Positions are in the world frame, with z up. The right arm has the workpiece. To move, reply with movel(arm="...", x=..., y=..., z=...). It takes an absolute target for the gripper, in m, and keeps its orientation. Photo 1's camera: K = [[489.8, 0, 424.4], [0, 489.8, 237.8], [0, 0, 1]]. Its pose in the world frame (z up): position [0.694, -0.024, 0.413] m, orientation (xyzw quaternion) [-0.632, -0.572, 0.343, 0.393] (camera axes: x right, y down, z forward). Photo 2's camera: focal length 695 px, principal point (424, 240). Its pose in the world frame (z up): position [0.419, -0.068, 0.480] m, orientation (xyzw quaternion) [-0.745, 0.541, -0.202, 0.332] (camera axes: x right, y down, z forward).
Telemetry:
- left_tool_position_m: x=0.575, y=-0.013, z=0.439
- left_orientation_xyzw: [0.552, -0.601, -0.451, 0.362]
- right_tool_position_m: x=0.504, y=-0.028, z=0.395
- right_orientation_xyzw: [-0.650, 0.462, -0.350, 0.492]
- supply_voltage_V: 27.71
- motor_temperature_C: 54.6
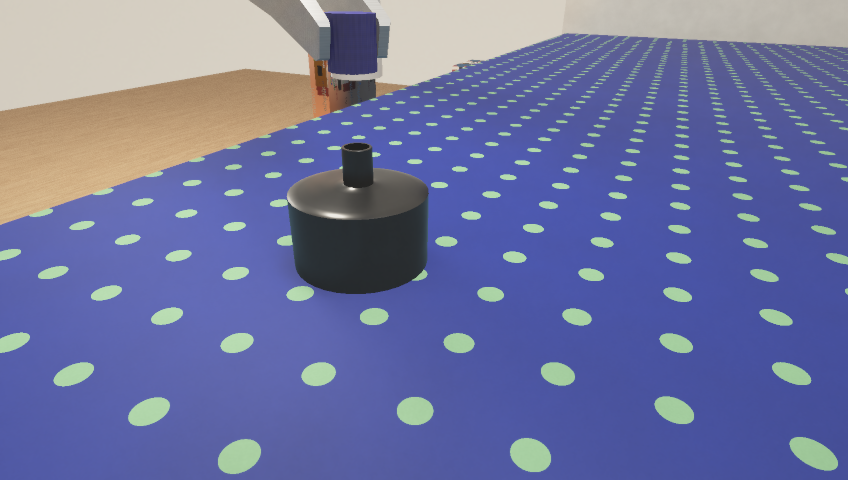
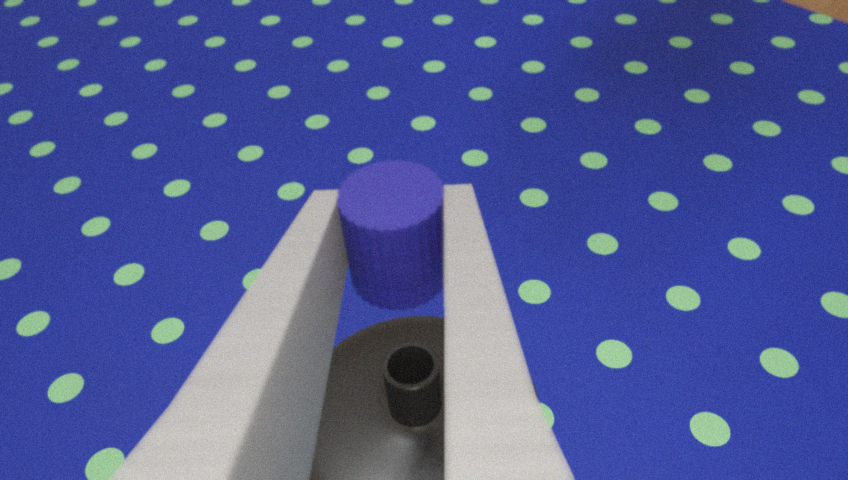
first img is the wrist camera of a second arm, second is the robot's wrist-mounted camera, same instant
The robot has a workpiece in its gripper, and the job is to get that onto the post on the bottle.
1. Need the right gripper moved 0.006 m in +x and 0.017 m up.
movel(arm="right", x=0.510, y=-0.028, z=0.412)
